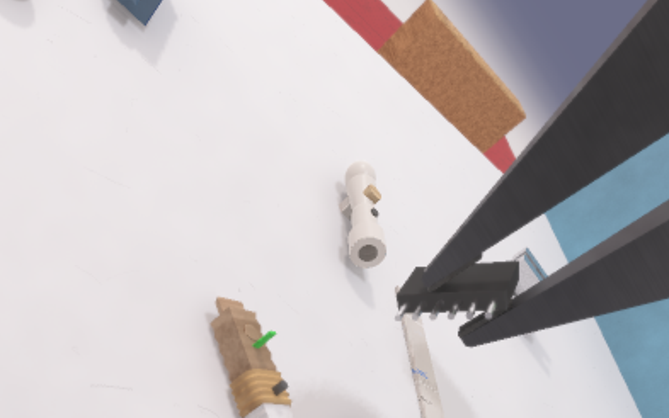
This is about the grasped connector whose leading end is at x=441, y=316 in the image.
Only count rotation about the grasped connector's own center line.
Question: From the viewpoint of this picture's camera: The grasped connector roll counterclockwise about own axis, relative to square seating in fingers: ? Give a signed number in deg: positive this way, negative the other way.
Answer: -28
